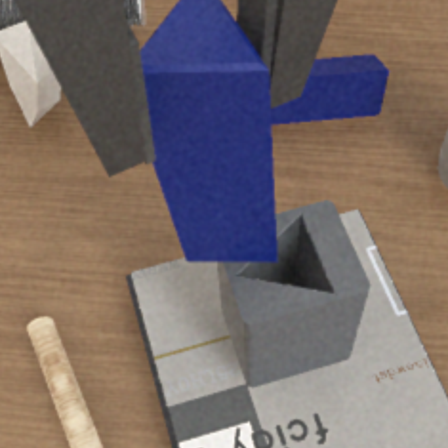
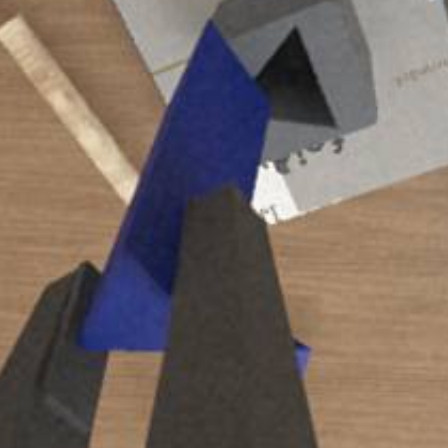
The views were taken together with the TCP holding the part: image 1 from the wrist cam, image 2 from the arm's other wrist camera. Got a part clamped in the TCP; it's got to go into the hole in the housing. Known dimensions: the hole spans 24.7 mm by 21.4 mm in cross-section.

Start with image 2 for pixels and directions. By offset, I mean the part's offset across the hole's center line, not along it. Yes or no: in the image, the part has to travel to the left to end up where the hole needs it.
No
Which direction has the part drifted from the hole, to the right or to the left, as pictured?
It has drifted to the left.
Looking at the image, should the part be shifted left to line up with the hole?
No
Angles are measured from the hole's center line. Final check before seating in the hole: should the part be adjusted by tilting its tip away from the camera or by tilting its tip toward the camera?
It should be adjusted by tilting its tip 8° away from the camera.
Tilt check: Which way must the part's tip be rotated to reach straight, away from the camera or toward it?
The tip must be rotated 8° away from the camera.
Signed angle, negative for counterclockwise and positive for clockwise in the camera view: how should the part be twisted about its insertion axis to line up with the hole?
10°
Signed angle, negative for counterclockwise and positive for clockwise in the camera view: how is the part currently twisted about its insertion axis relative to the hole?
-10°
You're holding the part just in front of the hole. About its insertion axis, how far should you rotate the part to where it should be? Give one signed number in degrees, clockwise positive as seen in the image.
+10°
